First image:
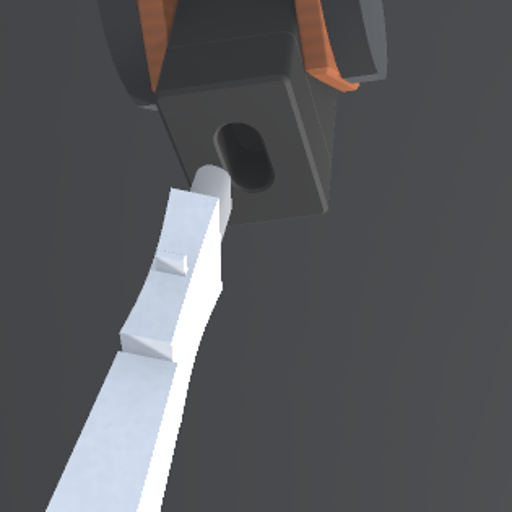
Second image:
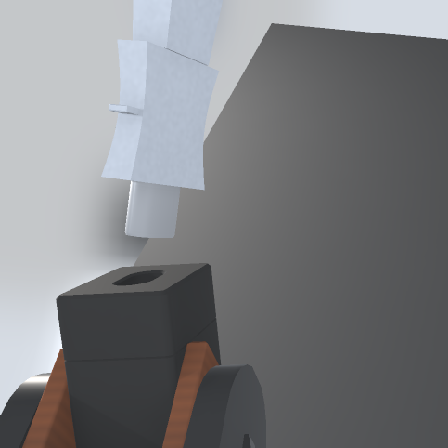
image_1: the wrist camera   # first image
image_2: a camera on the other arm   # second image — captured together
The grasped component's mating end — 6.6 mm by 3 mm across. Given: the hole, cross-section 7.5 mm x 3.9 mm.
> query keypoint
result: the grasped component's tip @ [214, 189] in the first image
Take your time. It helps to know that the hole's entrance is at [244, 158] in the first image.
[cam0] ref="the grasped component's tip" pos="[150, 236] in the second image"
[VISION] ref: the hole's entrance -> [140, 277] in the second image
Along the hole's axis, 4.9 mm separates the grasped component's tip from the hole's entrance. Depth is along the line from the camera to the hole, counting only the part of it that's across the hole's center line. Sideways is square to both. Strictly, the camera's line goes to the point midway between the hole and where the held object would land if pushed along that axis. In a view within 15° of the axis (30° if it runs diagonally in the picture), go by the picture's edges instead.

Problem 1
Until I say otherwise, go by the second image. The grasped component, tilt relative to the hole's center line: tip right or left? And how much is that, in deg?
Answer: Left, 12°
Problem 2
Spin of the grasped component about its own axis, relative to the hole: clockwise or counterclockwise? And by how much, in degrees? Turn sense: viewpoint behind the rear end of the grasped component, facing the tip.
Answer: Clockwise, 18°
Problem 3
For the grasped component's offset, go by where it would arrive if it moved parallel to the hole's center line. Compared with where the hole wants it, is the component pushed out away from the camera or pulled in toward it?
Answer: Pulled in
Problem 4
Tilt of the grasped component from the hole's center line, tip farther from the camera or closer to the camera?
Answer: Closer
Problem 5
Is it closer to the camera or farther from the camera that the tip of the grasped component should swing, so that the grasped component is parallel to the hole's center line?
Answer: Farther
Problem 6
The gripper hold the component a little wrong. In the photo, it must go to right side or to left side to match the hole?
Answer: Left side
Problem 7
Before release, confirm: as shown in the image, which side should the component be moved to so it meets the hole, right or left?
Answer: Left
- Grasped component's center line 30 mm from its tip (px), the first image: [116, 488]
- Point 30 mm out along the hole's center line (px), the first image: [205, 406]
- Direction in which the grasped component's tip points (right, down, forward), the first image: [0.12, -0.84, 0.53]
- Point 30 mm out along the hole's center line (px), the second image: [108, 8]
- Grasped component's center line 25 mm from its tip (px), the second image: [176, 16]
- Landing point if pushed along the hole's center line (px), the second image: [154, 278]
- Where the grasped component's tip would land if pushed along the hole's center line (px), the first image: [220, 155]
